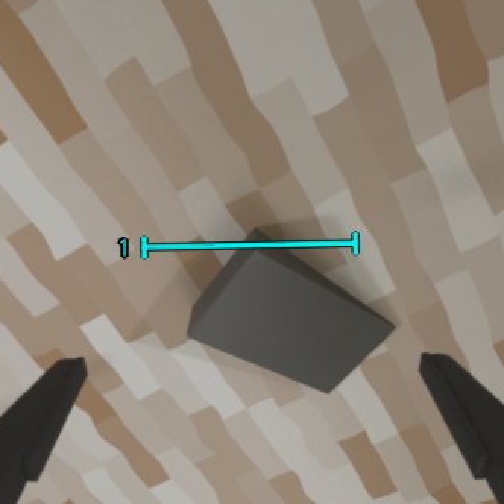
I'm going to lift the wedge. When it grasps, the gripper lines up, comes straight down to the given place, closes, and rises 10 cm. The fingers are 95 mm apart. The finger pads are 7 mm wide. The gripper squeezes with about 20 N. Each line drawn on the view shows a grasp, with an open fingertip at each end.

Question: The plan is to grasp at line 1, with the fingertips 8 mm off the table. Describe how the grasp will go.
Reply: It slips out as the fingers close.
